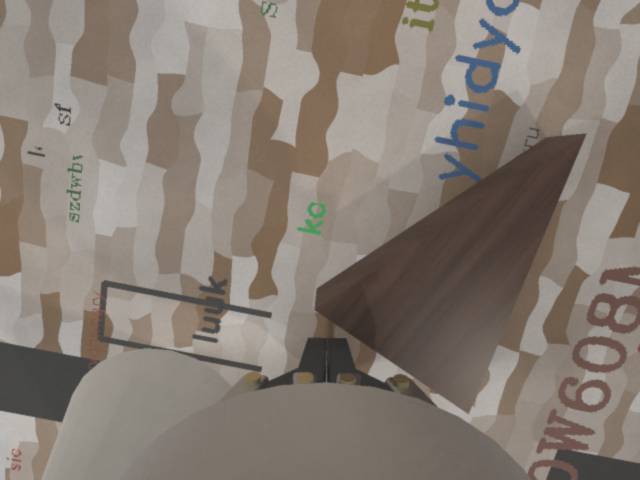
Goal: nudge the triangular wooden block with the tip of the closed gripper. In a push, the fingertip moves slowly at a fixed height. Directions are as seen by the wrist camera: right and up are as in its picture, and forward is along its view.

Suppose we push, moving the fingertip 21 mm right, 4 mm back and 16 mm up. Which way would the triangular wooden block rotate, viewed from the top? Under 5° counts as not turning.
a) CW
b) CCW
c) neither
c
